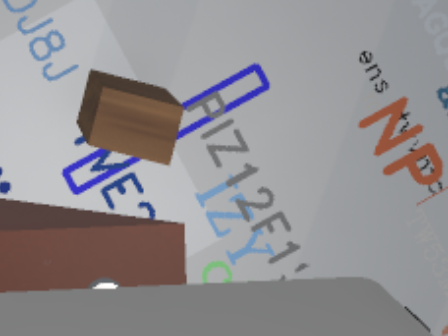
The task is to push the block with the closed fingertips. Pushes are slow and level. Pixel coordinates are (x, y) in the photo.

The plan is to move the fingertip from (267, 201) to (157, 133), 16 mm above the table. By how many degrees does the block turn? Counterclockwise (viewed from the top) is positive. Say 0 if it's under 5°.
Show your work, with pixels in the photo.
In the photo, it goes mostly left.
The center of mass is at (128, 115).
The push's line passes through the center of mass.
Pushing left, through the center of mass, slides it with almost no turn.
Answer: 0
